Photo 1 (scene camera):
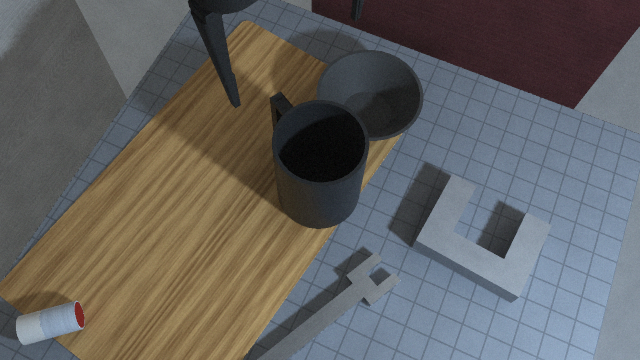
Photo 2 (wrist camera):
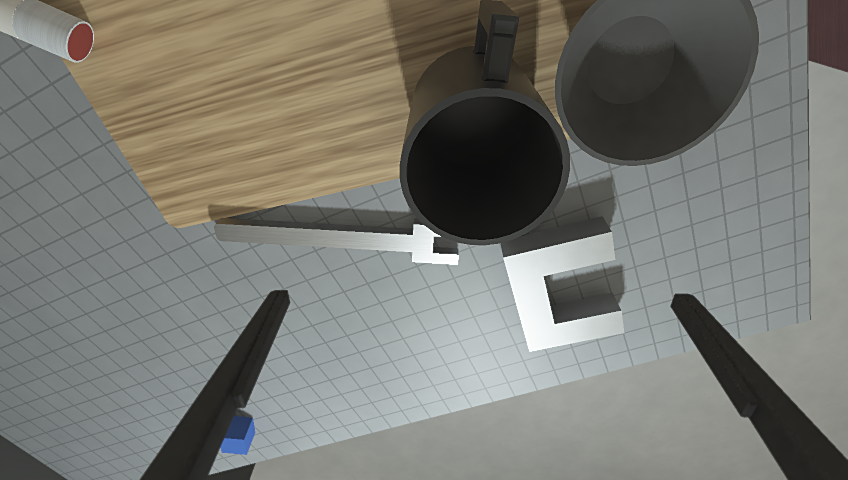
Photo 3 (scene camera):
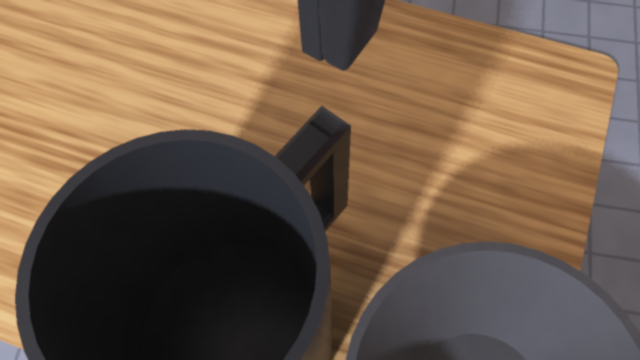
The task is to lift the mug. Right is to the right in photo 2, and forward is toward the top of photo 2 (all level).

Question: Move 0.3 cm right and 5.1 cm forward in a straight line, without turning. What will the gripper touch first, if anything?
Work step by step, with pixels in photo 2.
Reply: Path of the gripper's tip: [477, 297] to [507, 107]
Height above the table: 21.4 cm to 21.4 cm
Nothing is in the way.
Answer: Nothing
